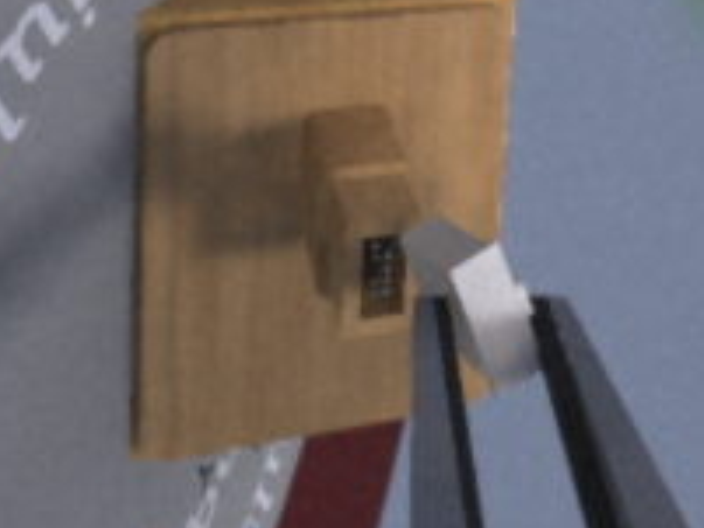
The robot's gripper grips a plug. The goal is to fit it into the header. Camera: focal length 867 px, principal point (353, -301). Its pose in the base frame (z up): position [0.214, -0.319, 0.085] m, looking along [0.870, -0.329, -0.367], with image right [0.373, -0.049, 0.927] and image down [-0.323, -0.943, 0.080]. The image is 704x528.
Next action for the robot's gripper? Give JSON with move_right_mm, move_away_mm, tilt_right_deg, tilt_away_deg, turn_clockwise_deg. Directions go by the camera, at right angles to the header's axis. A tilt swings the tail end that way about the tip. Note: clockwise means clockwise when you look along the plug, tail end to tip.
{"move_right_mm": -7.2, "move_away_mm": 3.4, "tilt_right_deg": -12, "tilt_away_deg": 24, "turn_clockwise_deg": 19}
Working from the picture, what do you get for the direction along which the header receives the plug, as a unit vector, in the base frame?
[0.79, -0.19, -0.58]
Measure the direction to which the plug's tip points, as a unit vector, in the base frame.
[0.58, -0.60, -0.55]
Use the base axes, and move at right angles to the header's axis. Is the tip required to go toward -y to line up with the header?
Yes
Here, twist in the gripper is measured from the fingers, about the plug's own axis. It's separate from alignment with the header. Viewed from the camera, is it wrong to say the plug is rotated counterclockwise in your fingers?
No
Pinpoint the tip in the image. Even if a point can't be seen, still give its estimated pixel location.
(434, 271)
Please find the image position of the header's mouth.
(383, 276)
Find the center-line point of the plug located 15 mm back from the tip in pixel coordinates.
(474, 301)
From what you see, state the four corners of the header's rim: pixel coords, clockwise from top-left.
(363, 238), (407, 232), (403, 313), (359, 320)
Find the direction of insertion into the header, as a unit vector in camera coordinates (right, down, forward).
[-0.23, -0.12, 0.96]
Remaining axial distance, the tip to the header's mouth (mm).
7.0 mm
